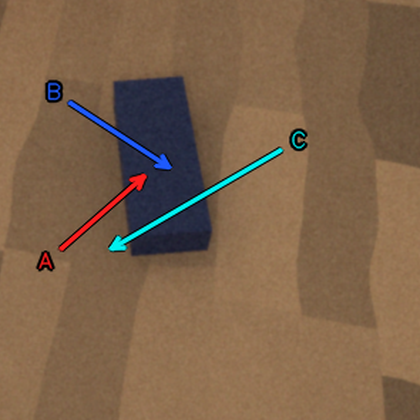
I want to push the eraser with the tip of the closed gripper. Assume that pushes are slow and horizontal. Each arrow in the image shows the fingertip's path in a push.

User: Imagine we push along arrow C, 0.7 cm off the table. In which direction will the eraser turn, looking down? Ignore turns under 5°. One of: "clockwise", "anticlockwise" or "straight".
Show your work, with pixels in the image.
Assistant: The push goes from [280, 150] to [111, 248].
In the image, it goes mostly left.
The center of mass is at [158, 161].
The push's line passes below the center of mass.
Pushing left, below the center of mass, turns it clockwise.
Answer: clockwise
